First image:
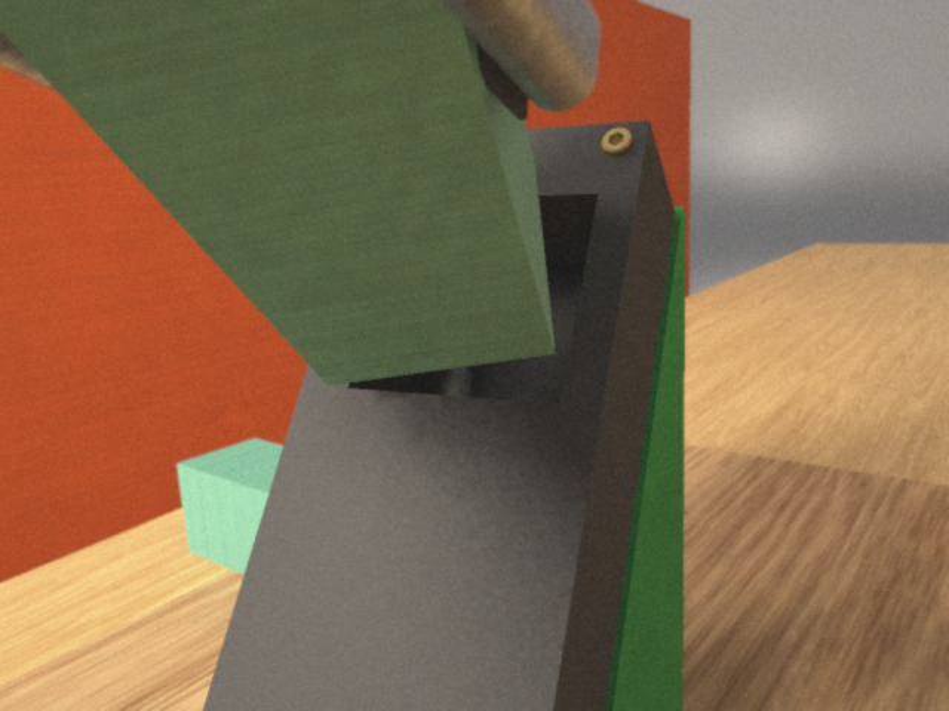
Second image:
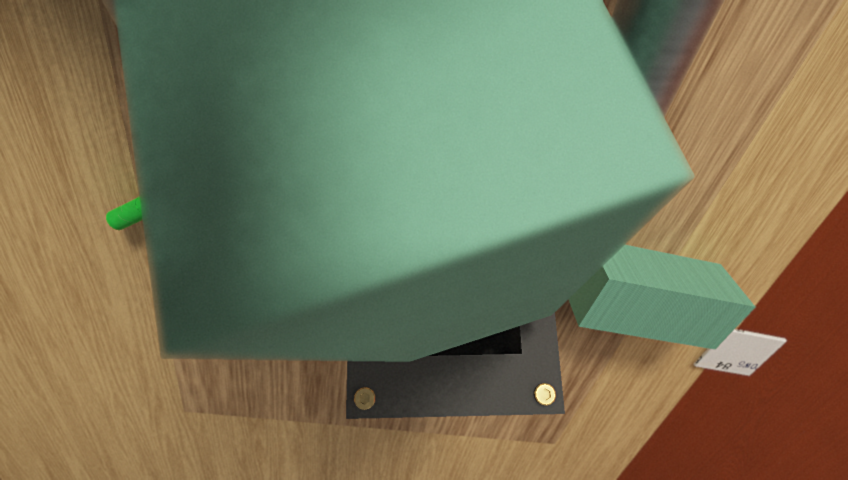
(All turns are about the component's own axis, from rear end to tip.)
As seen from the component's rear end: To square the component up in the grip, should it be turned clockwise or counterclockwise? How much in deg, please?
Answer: 16 degrees clockwise
